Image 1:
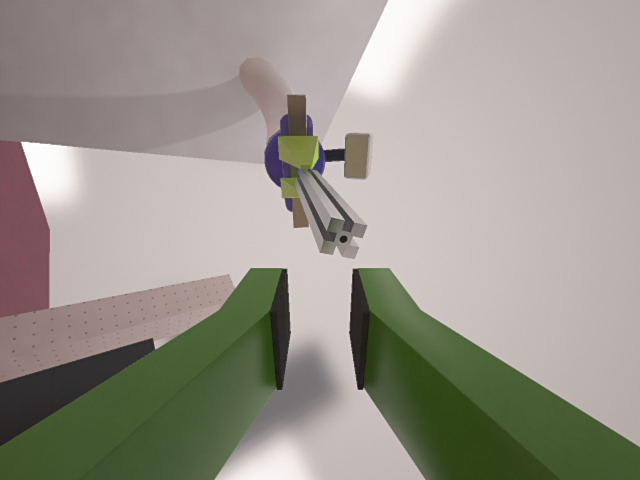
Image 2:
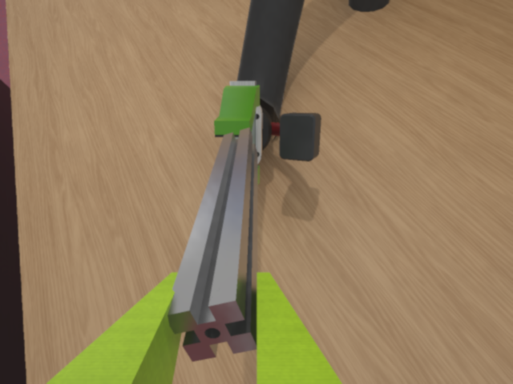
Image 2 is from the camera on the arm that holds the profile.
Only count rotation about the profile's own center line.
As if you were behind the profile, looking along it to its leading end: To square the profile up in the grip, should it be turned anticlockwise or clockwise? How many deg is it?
17 degrees clockwise
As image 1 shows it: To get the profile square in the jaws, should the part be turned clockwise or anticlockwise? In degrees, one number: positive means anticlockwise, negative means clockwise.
17
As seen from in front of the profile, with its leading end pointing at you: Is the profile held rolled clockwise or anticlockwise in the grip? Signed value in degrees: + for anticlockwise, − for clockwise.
-17
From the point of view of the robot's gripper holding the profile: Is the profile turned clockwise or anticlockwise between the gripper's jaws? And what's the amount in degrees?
17 degrees anticlockwise
